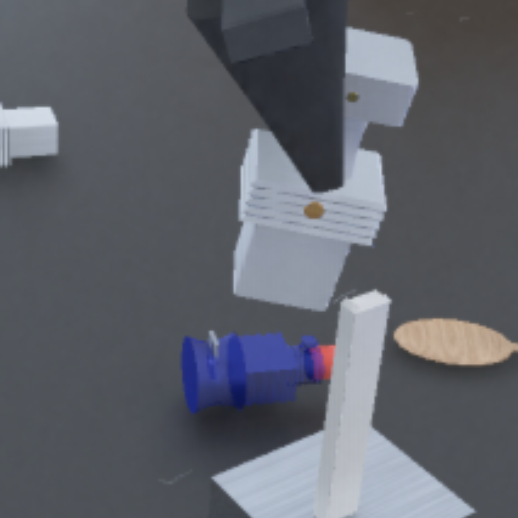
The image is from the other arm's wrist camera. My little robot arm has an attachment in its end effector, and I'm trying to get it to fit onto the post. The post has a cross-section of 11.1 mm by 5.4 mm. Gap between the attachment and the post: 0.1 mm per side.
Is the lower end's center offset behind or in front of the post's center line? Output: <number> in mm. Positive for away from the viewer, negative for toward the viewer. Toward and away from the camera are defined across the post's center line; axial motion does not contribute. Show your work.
Lower end at (279, 280), post at (366, 297)
Gap along the axis ≈ 7.3 mm
Pushed straight on, it lands at (276, 307)
Its miss has a component of 21.5 px toward the viewer
Scale that way ≈ 2.25 px/mm
Offset = 21.5 / 2.25 = 9.6 mm
Answer: -9.6
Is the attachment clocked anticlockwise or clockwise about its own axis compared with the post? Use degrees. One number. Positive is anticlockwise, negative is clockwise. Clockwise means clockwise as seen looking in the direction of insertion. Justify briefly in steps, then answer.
Across its lower end, its midline runs from (233, 272) to (325, 289)
Matched to the post, that would run from (241, 292) to (315, 269)
So it's rolled about 36° clockwise
Answer: -36
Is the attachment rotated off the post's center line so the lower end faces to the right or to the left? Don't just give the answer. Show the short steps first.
Lower end at (279, 280)
50 mm back along its center line: (340, 102)
If it were straight, that would be at (300, 75)
The difference has a component of 43.7 px to the right
At about 4.9 px/mm, that's 43.7 / 4.9 = 8.9 mm
Its rear end leans asin(8.9 / 50) = 10° that way, so its lower end points to the left
Answer: left
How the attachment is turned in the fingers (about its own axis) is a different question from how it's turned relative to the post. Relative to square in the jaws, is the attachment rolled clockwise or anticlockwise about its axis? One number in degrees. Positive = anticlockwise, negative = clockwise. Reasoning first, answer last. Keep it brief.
Across its lower end, its midline runs from (233, 272) to (325, 289)
Square in the fingers, that would run from (233, 271) to (325, 289)
So it's rolled about 1° anticlockwise
Answer: 1
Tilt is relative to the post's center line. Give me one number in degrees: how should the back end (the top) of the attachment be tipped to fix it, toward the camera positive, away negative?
-10°
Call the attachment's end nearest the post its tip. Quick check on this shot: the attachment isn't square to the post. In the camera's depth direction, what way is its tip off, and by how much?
Away from the camera, 10°
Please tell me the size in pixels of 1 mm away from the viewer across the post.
2.2
